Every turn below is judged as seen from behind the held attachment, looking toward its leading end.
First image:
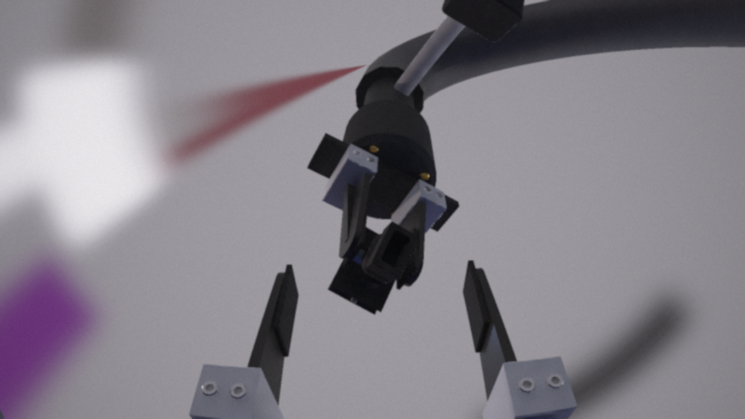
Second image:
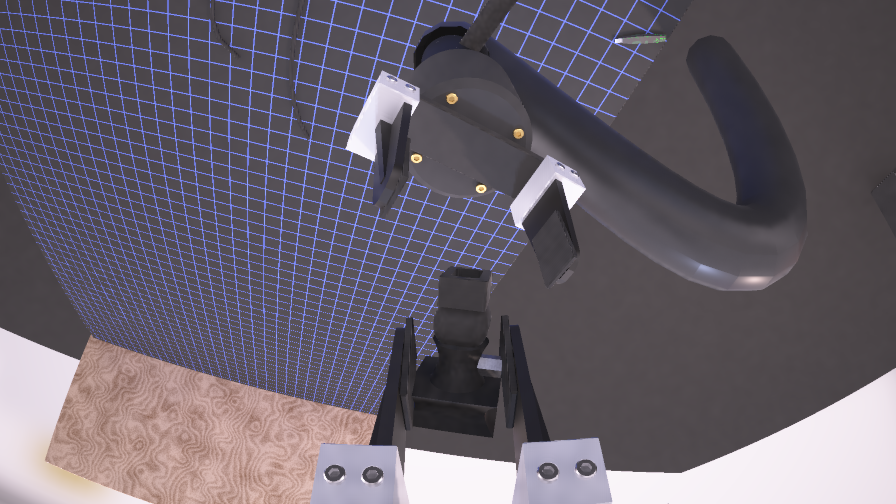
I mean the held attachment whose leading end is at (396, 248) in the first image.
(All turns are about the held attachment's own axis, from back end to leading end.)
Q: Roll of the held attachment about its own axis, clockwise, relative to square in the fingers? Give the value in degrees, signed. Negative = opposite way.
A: -8

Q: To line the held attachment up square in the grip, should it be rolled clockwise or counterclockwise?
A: clockwise
